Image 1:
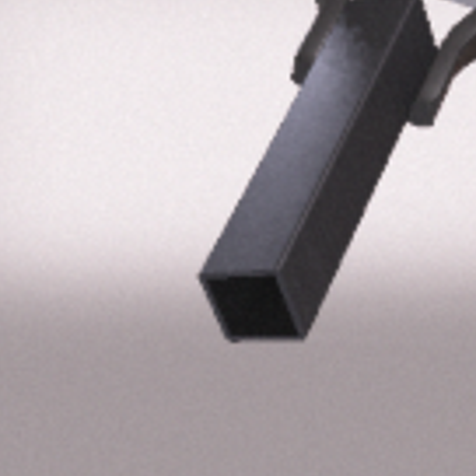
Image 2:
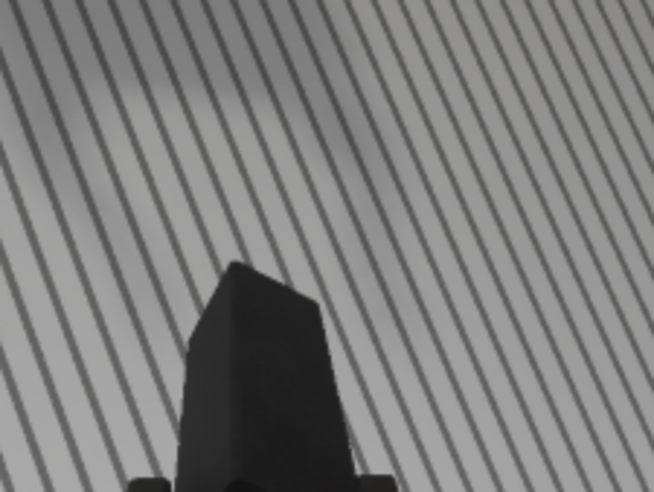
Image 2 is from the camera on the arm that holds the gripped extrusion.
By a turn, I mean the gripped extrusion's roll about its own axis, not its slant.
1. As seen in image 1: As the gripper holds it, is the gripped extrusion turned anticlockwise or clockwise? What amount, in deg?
anticlockwise, 29°

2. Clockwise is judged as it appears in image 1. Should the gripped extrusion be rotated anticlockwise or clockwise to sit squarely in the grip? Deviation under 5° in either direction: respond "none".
clockwise

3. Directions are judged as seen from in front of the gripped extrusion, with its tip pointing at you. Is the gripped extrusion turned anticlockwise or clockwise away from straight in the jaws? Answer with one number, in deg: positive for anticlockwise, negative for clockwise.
29

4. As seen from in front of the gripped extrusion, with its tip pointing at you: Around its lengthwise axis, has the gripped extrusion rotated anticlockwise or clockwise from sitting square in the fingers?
anticlockwise
